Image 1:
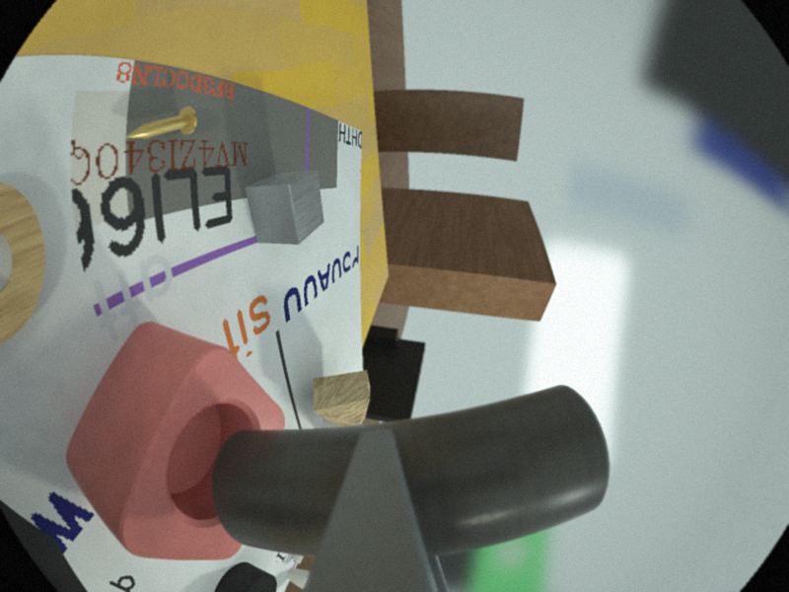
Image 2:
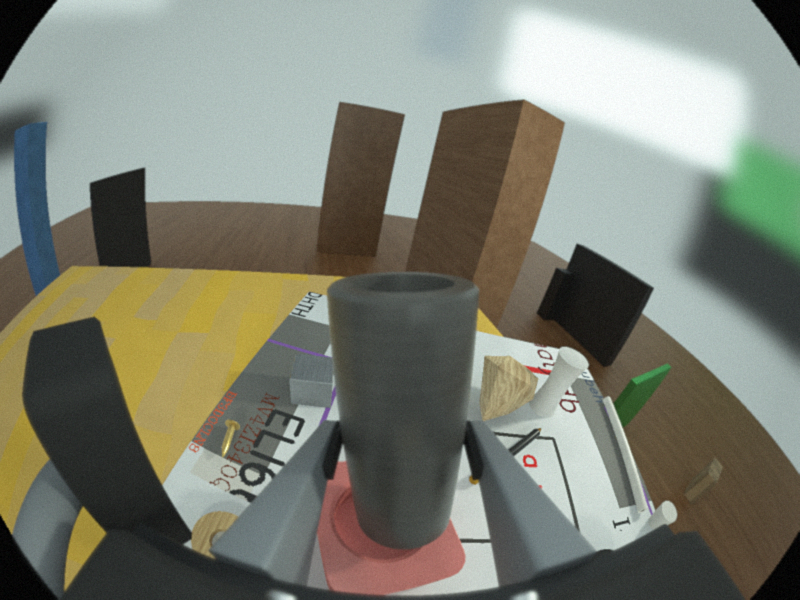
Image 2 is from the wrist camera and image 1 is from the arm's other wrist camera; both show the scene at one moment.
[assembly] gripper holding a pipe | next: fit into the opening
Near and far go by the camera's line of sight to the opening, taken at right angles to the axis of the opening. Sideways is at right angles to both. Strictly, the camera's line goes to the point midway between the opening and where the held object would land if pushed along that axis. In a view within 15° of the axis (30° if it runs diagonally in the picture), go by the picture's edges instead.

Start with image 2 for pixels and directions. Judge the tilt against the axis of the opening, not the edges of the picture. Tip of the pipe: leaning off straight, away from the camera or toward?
Toward
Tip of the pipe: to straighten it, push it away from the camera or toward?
Away
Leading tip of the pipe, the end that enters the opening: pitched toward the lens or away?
Toward the lens
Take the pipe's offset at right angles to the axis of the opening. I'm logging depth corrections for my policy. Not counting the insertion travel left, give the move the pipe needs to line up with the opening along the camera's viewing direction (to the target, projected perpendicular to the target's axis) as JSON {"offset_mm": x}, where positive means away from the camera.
{"offset_mm": -3.5}
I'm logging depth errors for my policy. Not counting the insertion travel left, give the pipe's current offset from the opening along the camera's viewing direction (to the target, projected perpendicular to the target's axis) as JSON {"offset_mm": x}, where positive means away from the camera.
{"offset_mm": 3.5}
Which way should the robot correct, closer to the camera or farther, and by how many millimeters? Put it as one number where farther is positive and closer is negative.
-3.5 mm
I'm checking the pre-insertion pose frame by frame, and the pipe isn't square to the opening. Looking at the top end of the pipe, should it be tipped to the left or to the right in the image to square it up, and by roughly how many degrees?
To the right, about 17°
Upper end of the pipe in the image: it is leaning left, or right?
left
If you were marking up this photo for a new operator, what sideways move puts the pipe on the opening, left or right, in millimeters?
Left, 6.7 mm
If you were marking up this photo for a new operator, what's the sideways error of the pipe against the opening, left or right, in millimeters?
Right, 6.7 mm
